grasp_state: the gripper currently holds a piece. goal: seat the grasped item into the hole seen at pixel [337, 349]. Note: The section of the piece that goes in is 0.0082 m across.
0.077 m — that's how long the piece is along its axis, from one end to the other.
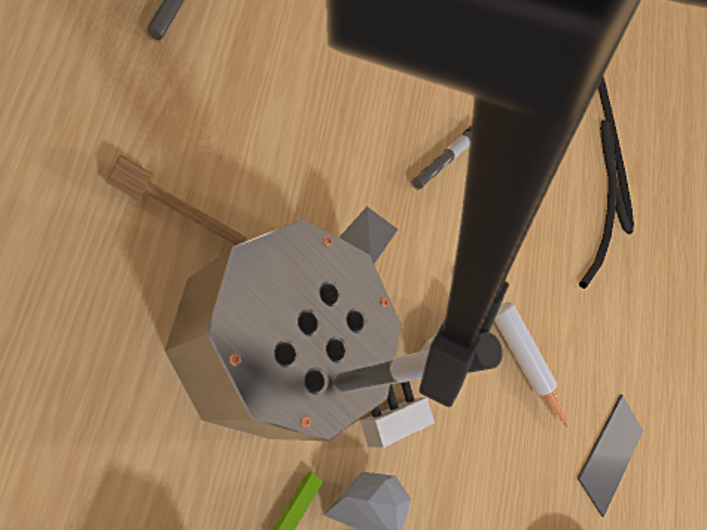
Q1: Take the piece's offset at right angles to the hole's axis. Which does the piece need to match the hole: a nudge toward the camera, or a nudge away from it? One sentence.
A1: It needs a nudge away from the camera.

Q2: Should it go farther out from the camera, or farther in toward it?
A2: Farther out from the camera, 3.7 mm.

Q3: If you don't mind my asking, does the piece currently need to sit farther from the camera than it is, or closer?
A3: farther

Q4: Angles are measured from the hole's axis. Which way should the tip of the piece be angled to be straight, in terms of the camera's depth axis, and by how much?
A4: Toward the camera, 2°

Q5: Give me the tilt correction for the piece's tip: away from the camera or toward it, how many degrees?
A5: Toward the camera, 2°

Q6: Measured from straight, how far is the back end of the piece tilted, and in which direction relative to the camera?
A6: 2°, toward the camera

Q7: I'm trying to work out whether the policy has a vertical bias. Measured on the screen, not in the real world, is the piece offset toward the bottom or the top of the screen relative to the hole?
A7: Bottom

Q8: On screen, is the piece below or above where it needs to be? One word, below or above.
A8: below

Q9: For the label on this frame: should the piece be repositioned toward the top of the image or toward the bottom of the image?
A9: Top

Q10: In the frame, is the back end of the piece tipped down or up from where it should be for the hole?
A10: up
